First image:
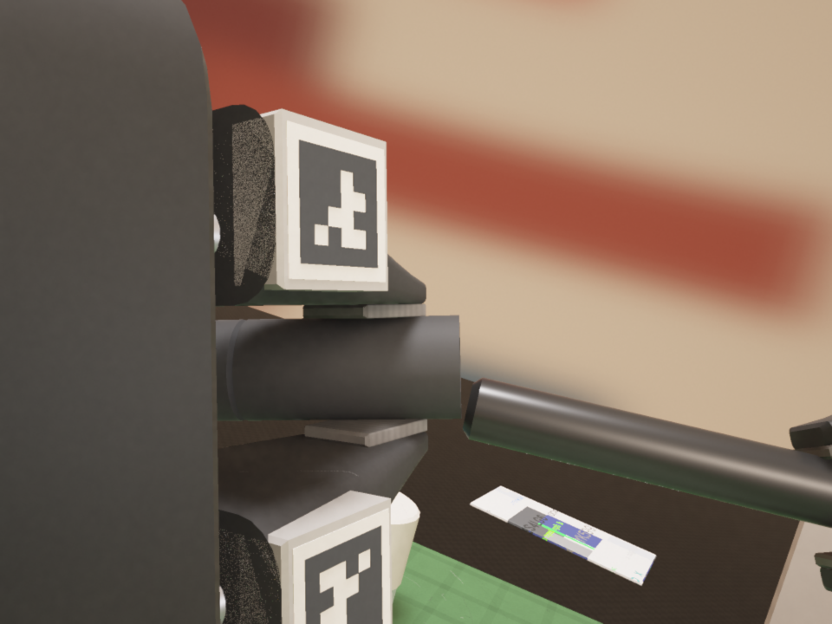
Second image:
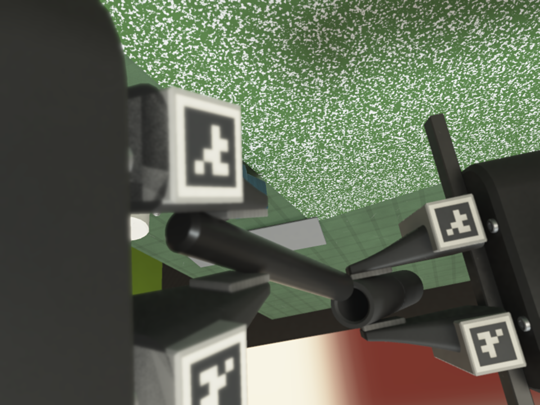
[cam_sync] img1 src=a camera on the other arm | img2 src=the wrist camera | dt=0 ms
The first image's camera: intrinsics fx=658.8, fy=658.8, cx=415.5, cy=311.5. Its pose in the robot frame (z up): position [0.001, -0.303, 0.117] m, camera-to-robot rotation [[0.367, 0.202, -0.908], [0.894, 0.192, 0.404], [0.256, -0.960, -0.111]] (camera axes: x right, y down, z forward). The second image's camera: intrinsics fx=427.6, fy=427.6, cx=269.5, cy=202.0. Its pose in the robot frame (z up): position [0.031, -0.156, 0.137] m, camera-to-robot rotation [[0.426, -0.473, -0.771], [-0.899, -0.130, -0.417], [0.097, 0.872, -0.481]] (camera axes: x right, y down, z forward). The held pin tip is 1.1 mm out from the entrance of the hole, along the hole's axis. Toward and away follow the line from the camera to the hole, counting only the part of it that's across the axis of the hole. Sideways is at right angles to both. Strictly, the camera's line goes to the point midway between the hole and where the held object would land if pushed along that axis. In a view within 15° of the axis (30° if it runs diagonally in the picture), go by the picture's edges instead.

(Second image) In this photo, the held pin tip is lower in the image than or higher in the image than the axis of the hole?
higher
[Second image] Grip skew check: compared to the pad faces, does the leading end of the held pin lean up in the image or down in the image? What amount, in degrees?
18° down
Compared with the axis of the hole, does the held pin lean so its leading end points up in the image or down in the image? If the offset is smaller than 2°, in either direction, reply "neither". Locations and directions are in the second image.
down
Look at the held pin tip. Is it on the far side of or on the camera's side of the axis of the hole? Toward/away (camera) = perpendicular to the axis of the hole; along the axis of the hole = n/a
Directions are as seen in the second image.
far side
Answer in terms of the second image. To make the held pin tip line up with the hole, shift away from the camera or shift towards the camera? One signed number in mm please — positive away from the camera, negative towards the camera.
-1.3
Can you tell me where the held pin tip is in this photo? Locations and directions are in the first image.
(467, 406)
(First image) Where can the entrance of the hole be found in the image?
(460, 366)
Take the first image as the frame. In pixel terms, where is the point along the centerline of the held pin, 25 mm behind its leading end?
(619, 442)
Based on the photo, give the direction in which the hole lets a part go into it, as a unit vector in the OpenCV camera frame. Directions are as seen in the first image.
[-1.00, 0.02, 0.07]
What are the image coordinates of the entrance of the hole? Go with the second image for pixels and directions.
(351, 304)
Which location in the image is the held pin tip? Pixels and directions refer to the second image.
(341, 287)
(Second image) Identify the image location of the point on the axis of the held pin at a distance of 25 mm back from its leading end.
(308, 275)
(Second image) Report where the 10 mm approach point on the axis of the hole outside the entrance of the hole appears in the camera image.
(339, 308)
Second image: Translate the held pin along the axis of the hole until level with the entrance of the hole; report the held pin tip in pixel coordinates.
(343, 286)
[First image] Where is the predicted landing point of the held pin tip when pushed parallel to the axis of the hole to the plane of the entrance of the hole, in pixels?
(461, 406)
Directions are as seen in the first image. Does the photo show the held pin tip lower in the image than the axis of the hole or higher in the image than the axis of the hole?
lower
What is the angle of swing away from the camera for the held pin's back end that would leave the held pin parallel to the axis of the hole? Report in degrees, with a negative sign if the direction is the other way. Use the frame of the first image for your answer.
1
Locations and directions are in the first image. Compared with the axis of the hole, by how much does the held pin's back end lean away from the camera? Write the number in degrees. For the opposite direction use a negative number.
-1
